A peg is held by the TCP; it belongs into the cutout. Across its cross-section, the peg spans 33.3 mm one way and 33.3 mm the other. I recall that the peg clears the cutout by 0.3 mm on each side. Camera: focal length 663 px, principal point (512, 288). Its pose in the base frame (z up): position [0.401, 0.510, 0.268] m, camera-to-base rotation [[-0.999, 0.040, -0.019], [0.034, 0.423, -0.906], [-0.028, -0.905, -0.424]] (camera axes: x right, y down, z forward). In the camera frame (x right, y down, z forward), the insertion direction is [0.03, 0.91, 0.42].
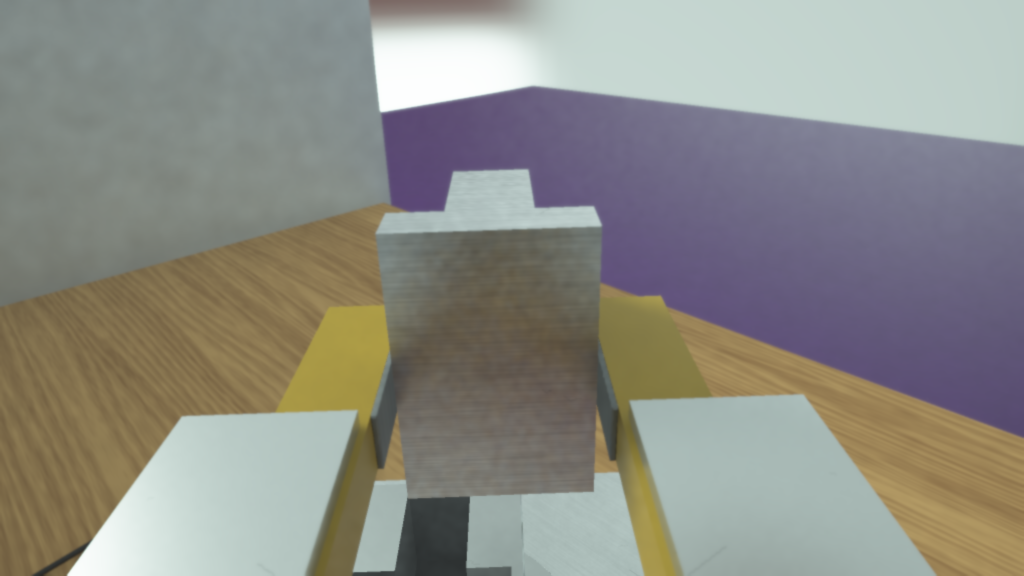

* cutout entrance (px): (433, 543)
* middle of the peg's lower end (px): (500, 436)
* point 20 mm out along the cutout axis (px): (425, 471)
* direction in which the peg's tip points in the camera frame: [0.03, 0.91, 0.42]
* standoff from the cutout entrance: 28 mm
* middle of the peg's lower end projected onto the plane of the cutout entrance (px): (505, 539)
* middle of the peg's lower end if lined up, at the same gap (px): (422, 441)
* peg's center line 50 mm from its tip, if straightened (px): (490, 198)
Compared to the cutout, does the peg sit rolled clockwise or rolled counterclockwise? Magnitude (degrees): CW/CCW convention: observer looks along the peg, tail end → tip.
0°
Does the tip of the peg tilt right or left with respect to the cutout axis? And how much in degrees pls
0°
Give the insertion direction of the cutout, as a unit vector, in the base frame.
[0.00, 0.00, -1.00]
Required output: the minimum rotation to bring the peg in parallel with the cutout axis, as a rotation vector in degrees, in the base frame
[0, 0, 0]
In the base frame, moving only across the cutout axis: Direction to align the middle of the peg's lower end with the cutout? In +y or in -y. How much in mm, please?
0 mm
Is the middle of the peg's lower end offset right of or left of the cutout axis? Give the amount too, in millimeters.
right, 16 mm
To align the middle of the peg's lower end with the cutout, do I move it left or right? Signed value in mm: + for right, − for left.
-16
